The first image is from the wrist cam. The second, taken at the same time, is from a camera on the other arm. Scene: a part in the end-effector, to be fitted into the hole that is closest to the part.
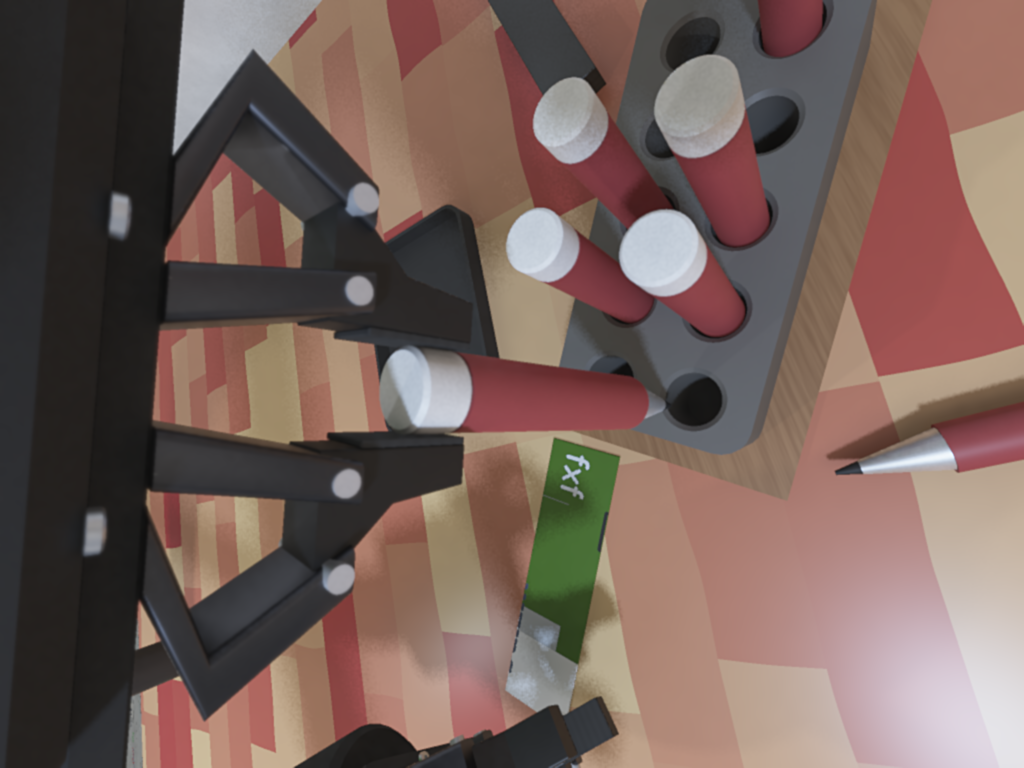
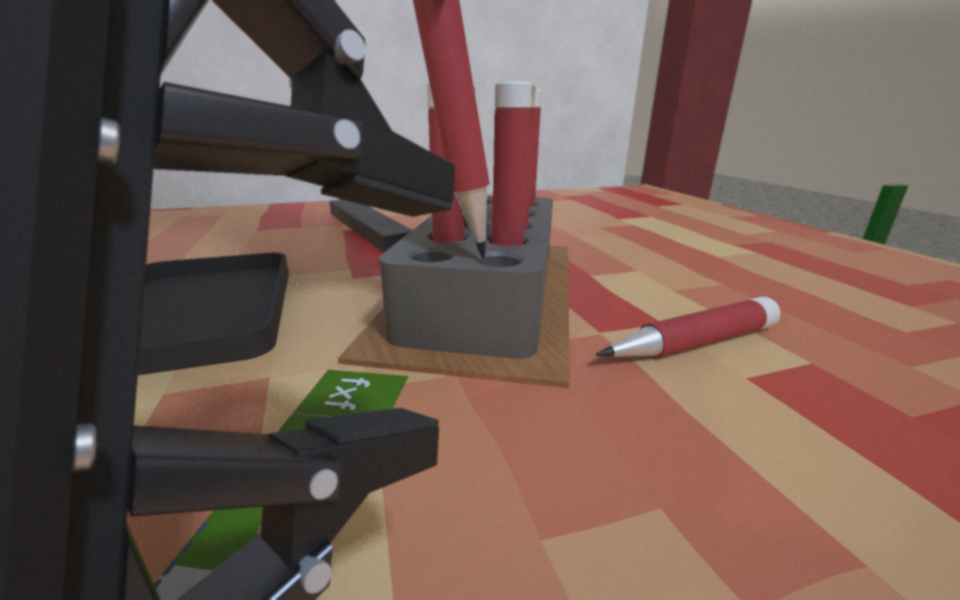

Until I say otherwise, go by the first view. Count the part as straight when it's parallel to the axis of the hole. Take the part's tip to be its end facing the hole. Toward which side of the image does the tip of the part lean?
Right
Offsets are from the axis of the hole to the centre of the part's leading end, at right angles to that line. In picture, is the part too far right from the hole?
No
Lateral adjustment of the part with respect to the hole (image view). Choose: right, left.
Right
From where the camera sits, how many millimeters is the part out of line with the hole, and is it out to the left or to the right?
8 mm, to the left
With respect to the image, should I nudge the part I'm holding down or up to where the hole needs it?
up
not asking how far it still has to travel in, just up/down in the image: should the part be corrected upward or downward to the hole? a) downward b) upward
b
